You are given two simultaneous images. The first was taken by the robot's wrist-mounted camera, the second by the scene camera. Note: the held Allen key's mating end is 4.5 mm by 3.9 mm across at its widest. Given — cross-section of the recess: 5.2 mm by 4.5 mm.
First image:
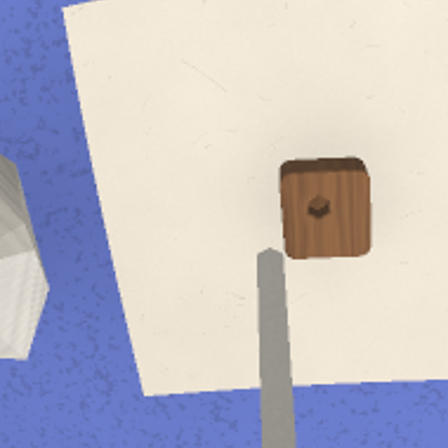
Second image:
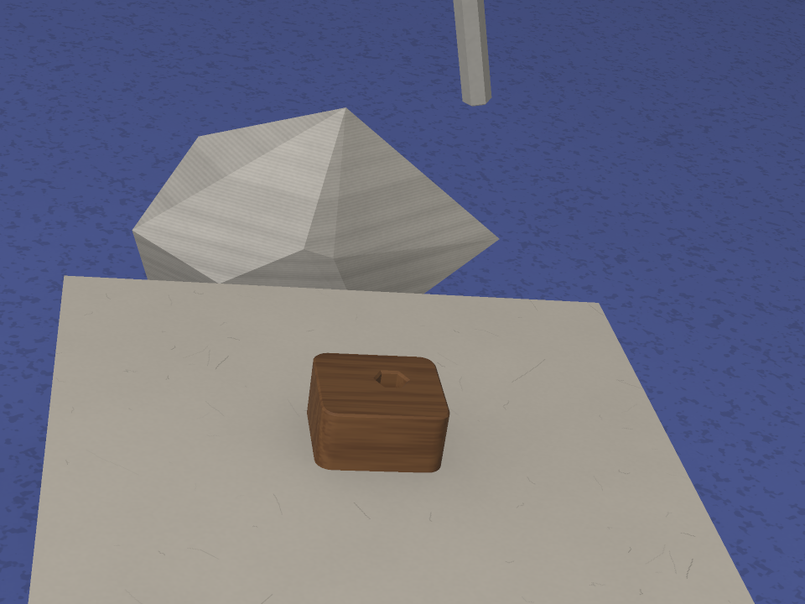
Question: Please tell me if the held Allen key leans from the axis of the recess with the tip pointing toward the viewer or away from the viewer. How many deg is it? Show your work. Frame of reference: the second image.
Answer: Tip at (477, 101)
10 mm back along its center line: (471, 39)
If it were straight, that would be at (487, 38)
The difference has a component of 1.6 px toward the viewer
At about 2.06 px/mm, that's 1.6 / 2.06 = 0.8 mm
Its back end leans asin(0.8 / 10) = 5° that way, so its tip points away from the viewer
Answer: 5° away

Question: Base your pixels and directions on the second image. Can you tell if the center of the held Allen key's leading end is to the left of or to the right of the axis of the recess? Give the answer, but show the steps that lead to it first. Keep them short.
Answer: Tip at (477, 101), recess at (391, 379)
Gap along the axis ≈ 45.0 mm
Pushed straight in, it lands at (435, 353)
Its miss has a component of 39.6 px to the right
Scale that way ≈ 6.11 px/mm
Offset = 39.6 / 6.11 = 6.5 mm
Answer: right

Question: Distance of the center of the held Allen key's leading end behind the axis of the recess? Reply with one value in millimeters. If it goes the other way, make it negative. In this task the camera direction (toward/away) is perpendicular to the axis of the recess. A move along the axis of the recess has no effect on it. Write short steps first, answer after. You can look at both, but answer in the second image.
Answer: The second image: tip at (477, 101), recess at (391, 379)
The first image: tip at (270, 258), recess at (318, 207)
Let g be the gap along the axis, d the offset away from the second image's camera, and s the offset to the right in the second image
s ≈ 6.5 mm
In the second image it looks 44.0 mm out along the axis: 0.86 g + 0.51 d - 0.01 s = 44.0
In the first image it looks -8.0 mm across the axis (right is positive): -0.95 d + 0.3 s = -8.0
Solving: g = 45.0 mm, d = 10.5 mm
Answer: +10.5

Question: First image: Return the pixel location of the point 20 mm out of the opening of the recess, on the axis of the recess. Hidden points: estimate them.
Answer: (322, 243)

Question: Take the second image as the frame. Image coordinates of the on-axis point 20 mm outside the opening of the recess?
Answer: (408, 268)

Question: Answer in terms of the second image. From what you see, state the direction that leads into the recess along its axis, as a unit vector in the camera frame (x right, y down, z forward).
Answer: [-0.13, 0.88, 0.47]

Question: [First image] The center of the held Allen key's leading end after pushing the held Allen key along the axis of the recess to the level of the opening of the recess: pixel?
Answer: (273, 172)

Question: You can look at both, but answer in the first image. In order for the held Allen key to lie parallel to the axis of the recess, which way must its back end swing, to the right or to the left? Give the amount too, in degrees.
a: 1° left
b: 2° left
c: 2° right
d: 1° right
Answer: b

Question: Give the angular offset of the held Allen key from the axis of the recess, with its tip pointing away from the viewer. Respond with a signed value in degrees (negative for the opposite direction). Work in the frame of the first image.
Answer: -14

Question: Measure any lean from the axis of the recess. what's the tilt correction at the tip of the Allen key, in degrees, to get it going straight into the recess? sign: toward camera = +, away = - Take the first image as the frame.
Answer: -14°

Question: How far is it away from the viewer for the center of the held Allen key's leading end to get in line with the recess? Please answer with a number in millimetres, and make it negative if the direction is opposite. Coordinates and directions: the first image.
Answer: +8.6
